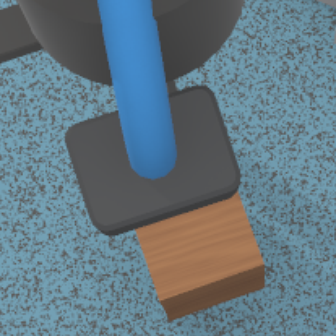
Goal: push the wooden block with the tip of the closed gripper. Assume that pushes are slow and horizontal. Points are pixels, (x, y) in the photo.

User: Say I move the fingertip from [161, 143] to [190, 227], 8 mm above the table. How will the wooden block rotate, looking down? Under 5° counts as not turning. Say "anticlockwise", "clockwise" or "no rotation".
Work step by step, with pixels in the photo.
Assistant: In the photo, it goes mostly down.
The center of mass is at [199, 248]. Projected to the push's height, it's at [201, 256].
The push's line passes through the center of mass.
Pushing down, through the center of mass, slides it with almost no turn.
Answer: no rotation
